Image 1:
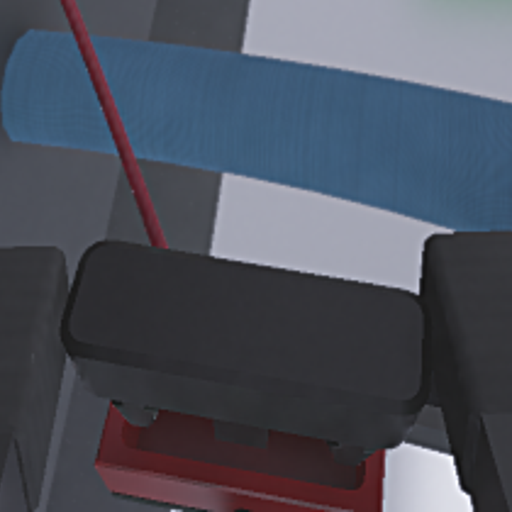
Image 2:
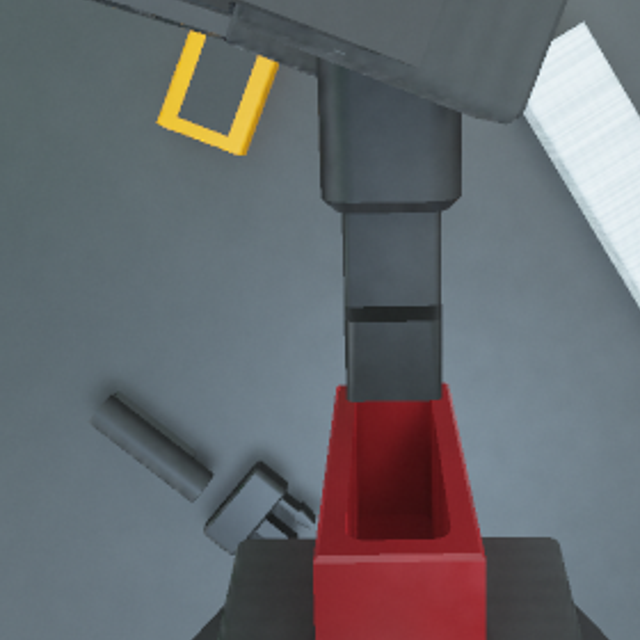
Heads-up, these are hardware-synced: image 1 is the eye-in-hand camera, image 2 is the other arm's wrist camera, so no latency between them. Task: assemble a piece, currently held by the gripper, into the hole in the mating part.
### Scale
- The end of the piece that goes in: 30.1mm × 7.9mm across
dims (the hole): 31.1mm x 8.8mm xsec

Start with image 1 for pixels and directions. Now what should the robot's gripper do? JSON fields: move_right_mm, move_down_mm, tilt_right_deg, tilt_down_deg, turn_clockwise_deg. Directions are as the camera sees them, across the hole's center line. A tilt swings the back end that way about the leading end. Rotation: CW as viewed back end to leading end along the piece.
{"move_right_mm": -0.3, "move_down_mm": -0.2, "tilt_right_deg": 0, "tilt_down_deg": 0, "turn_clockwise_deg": 0}
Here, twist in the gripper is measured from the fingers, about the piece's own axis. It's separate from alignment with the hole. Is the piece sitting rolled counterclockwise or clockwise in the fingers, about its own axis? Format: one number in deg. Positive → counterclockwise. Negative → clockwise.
-11
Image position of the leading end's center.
(246, 407)
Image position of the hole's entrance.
(245, 429)
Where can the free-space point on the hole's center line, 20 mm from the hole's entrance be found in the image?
(244, 385)
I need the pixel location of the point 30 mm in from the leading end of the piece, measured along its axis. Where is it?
(247, 323)
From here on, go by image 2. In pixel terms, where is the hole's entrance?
(395, 451)
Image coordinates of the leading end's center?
(392, 344)
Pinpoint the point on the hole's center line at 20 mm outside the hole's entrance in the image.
(392, 257)
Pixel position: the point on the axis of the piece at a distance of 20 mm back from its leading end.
(388, 140)
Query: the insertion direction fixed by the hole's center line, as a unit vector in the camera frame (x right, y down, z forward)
[0.02, 0.98, 0.18]
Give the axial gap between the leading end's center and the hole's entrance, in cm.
1.1 cm
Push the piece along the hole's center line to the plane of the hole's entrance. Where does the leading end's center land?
(393, 452)
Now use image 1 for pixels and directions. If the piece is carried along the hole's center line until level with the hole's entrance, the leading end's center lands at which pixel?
(247, 430)
